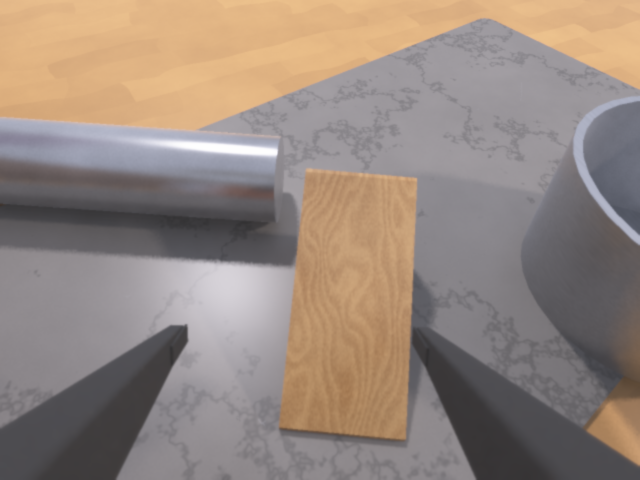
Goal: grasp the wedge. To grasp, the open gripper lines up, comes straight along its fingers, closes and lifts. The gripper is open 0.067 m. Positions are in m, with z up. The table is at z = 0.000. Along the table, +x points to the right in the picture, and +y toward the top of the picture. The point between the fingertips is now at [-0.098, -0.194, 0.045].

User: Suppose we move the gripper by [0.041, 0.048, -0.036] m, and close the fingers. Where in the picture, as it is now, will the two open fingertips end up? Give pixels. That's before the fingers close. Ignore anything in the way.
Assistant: [320, 269] and [470, 272]

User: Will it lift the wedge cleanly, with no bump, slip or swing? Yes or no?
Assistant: No
